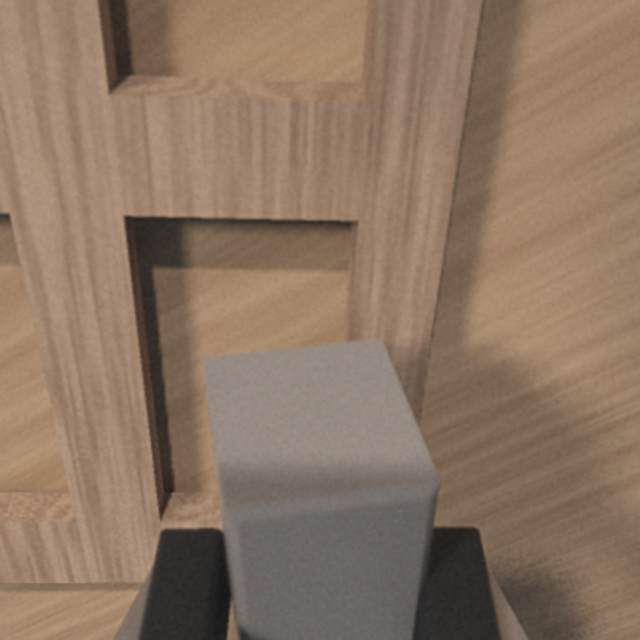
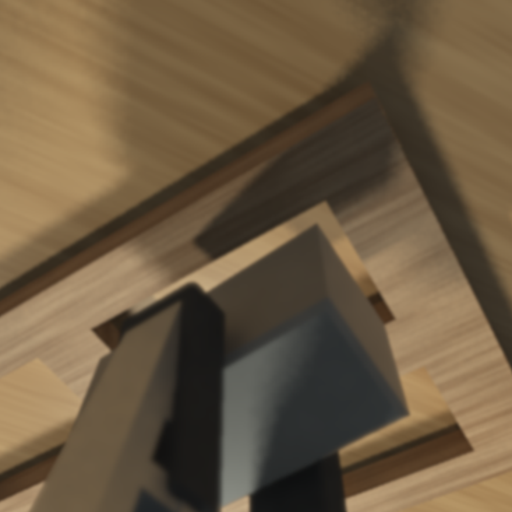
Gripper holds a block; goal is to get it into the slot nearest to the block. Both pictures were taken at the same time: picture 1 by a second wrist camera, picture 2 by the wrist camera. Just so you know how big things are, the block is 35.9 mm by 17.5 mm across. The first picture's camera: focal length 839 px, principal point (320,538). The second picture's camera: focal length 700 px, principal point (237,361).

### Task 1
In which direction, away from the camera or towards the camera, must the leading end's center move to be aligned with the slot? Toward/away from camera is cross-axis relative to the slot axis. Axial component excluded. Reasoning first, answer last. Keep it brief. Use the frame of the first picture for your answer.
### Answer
The first picture: leading end at (295,478), slot at (245,392)
The second picture: leading end at (239,339), slot at (241,324)
Let g be the gap along the axis, d the offset away from the first picture's camera, and s the offset to the right in the first picture
s ≈ 5.6 mm
In the first picture it looks 9.3 mm out along the axis: 0.56 g + 0.83 d - 0.04 s = 9.3
In the second picture it looks 2.1 mm out along the axis: 0.6 g - 0.44 d - 0.67 s = 2.1
Solving: g = 12.2 mm, d = 3.3 mm
Answer: Towards
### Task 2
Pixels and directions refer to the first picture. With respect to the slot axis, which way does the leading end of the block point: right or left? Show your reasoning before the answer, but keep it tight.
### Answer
Leading end at (295,478)
20 mm back along its center line: (328,618)
If it were straight, that would be at (301,613)
The difference has a component of 27.9 px right
At about 10.42 px/mm, that's 27.9 / 10.42 = 2.7 mm
Its rear end leans asin(2.7 / 20) = 8° that way, so its leading end points left
Answer: Left
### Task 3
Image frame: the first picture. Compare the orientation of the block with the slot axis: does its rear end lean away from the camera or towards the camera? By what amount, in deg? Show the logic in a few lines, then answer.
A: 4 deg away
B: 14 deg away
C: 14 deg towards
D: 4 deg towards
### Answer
If it were straight, the block would be seen about 40° from end-on
It's seen about 44° from end-on
Its rear end leans 44 - 40 = 4° away from the camera, so its leading end points towards the camera
Answer: A
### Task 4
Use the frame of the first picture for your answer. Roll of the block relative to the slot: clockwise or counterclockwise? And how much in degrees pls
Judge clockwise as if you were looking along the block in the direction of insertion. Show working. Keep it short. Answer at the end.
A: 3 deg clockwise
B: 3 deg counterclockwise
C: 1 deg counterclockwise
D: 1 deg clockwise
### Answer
Across its leading end, its midline runs from (225,487) to (363,469)
Matched to the slot, that would run from (225,484) to (363,472)
So it's rolled about 3° counterclockwise
Answer: B
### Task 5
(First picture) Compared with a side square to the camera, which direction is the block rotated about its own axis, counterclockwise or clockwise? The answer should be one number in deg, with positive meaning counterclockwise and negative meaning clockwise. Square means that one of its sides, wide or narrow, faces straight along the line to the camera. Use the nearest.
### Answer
-9
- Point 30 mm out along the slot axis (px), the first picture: (241,574)
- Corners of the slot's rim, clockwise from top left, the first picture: (123,215), (358,220), (335,521), (160,522)
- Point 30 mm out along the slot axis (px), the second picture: (240,467)
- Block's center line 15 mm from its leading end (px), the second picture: (234,401)
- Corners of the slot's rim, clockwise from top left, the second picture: (90,329), (325,200), (396,319), (176,420)
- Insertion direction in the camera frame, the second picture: [0.01, -0.64, 0.77]
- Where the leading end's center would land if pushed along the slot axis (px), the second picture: (240,290)
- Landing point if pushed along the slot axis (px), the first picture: (292,414)
